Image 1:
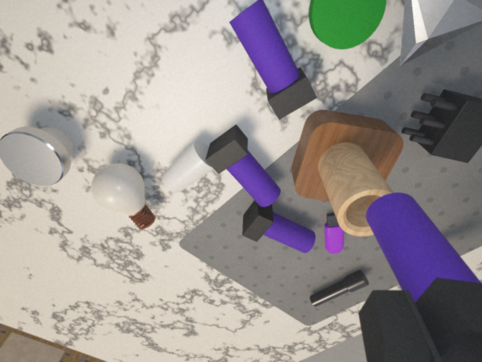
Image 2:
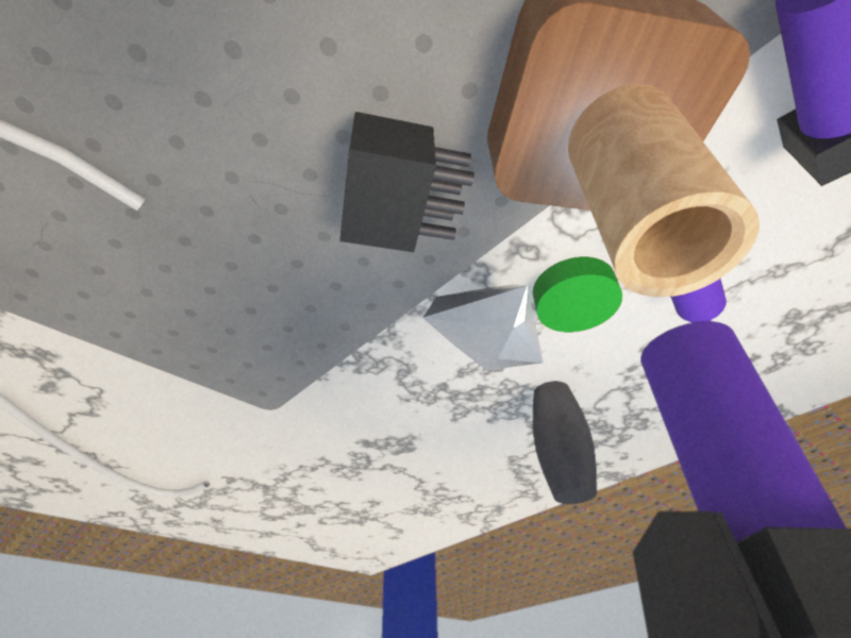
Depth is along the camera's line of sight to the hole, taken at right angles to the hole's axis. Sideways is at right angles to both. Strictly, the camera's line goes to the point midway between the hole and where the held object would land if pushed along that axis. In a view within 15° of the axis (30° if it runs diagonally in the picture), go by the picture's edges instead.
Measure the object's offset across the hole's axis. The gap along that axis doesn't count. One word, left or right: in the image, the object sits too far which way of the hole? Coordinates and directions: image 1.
right
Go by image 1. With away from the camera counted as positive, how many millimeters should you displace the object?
13.2 mm
